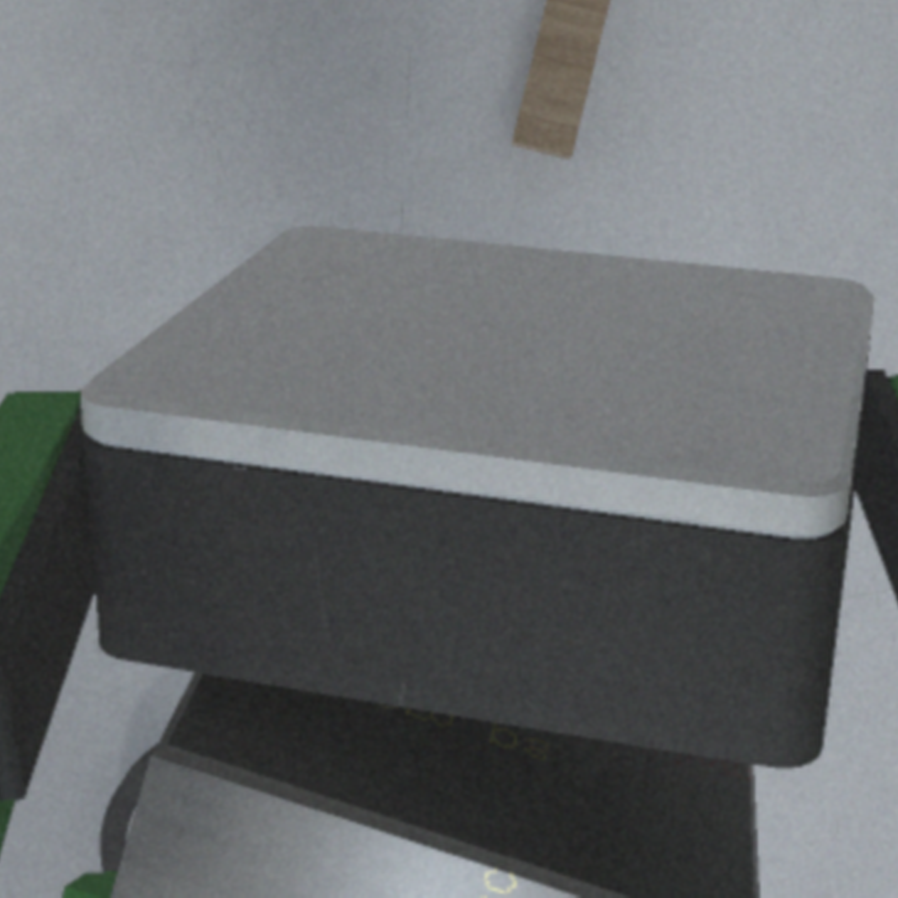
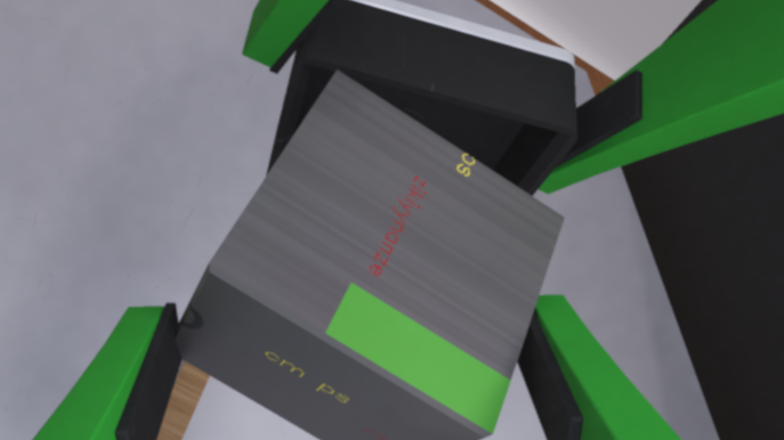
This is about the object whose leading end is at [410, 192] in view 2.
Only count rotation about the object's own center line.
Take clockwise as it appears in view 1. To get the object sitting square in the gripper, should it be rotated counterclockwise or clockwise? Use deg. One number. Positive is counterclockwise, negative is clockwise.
-24
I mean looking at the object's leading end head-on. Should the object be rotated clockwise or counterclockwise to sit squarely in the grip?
Clockwise
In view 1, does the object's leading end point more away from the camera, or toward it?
Toward
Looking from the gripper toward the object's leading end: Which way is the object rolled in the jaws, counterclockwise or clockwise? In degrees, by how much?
24 deg clockwise
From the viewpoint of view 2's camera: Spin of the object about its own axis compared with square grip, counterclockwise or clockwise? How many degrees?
24 deg clockwise
